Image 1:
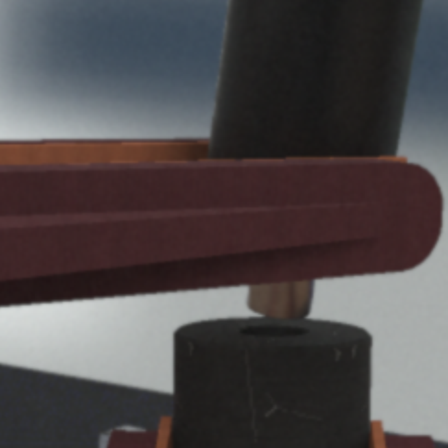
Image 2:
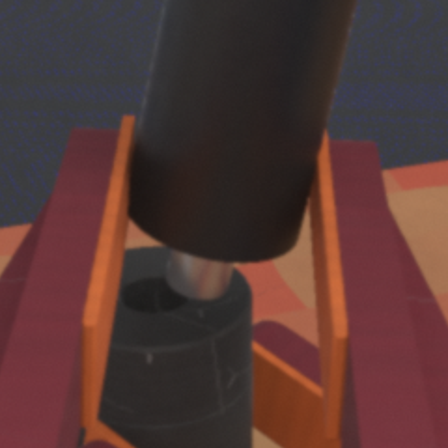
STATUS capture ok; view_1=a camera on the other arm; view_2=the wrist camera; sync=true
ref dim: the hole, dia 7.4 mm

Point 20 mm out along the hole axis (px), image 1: (275, 141)
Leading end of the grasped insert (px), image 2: (196, 282)
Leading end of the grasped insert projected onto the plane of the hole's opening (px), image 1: (277, 338)
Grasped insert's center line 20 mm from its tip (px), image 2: (235, 111)
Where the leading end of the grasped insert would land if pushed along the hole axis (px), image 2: (196, 308)
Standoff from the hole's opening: 3.1 mm
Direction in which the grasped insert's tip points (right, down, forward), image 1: [-0.14, 0.95, 0.27]
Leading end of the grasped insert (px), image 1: (277, 309)
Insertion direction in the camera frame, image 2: [0.00, 0.96, 0.30]
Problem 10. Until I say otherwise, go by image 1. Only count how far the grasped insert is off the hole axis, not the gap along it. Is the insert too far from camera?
No
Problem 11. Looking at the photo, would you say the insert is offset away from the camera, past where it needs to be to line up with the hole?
No
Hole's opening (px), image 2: (154, 293)
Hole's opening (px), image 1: (272, 330)
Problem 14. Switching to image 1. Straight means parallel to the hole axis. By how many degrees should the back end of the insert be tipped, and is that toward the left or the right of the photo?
8°, toward the left.
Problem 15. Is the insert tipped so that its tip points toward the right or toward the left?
Its tip points toward the left.
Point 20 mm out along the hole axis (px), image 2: (151, 123)
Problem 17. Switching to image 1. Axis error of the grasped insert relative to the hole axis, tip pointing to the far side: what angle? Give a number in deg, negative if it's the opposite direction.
9
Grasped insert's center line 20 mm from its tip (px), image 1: (307, 117)
